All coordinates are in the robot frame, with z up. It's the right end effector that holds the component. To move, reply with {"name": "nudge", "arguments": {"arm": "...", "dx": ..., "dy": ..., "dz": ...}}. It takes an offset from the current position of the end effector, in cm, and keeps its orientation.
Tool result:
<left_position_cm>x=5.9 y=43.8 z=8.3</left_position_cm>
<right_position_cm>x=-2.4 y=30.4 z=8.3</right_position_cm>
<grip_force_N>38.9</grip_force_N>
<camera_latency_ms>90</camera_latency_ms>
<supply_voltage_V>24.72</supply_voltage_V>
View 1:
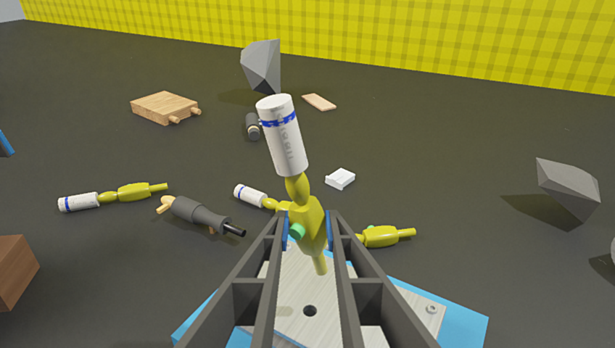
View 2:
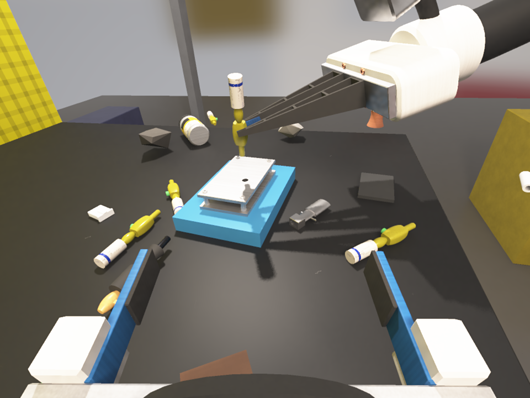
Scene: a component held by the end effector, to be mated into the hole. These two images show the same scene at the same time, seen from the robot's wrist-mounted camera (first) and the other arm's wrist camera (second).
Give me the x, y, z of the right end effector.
x=-2.4 y=30.4 z=8.3
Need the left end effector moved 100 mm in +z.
{"name": "nudge", "arguments": {"arm": "left", "dx": 0.0, "dy": 0.0, "dz": 10.0}}
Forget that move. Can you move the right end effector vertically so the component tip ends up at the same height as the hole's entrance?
{"name": "nudge", "arguments": {"arm": "right", "dx": 0.0, "dy": 0.0, "dz": -2.5}}
